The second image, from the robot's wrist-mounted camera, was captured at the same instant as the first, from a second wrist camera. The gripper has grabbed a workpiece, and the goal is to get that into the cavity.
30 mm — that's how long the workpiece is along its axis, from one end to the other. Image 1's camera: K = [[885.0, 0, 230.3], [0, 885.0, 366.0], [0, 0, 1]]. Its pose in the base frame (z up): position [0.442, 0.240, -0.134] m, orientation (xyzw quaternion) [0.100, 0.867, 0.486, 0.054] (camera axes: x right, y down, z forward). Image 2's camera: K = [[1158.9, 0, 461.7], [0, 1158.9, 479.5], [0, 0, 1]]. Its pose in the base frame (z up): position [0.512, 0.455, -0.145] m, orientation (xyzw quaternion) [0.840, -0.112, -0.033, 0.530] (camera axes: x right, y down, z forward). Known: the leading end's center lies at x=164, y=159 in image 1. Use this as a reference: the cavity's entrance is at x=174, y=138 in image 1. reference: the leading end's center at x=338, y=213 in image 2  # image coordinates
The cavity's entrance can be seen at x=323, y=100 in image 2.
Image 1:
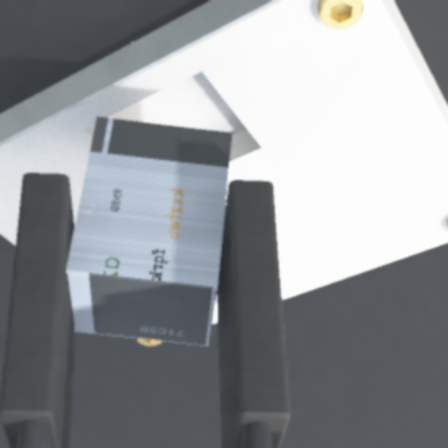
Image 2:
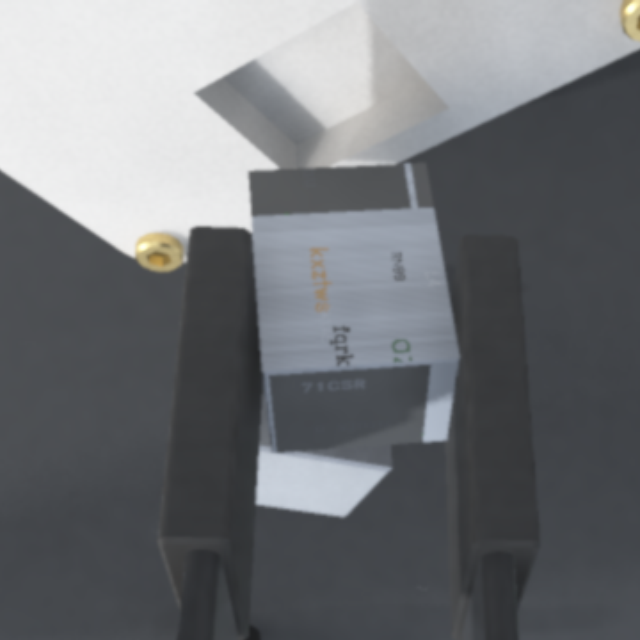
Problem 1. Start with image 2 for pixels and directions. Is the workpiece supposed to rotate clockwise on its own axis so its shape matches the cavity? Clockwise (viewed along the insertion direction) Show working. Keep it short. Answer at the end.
Across its leading end, its midline runs from x=252, y=218 to x=421, y=209
Matched to the cavity, that would run from x=272, y=250 to x=408, y=174
So it's rolled about 36° clockwise
Answer: no
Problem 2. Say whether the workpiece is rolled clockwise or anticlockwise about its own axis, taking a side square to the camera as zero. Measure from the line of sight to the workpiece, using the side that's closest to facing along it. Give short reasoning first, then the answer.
Across its leading end, its midline runs from x=252, y=218 to x=421, y=209
Square to the camera, that would run from x=253, y=222 to x=421, y=205
So it's rolled about 4° clockwise
Answer: clockwise
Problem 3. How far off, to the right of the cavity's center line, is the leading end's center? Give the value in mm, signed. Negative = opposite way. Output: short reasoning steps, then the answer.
Leading end at x=338, y=213, cavity at x=323, y=100
Gap along the axis ≈ 12.2 mm
Pushed straight in, it lands at x=336, y=140
Its miss has a component of 12.5 px to the right
Scale that way ≈ 7.82 px/mm
Offset = 12.5 / 7.82 = 1.6 mm
Answer: +1.6
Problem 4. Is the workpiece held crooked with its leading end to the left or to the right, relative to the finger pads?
left
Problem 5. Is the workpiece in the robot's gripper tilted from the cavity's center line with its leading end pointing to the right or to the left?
left
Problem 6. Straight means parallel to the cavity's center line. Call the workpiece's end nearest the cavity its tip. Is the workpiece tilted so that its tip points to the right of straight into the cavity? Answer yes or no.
no
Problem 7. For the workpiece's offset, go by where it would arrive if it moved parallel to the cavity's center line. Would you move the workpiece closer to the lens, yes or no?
Yes
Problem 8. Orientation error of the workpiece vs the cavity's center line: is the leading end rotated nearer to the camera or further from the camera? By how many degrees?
4° further
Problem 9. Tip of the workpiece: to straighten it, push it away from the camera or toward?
Toward
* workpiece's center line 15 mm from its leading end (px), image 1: x=153, y=232
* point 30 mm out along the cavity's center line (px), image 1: x=169, y=271
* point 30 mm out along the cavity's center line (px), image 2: x=326, y=298
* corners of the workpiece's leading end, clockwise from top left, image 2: x=247, y=169, x=425, y=161, x=418, y=253, x=257, y=262
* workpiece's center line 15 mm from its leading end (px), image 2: x=349, y=307
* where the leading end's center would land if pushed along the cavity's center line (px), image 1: x=166, y=108
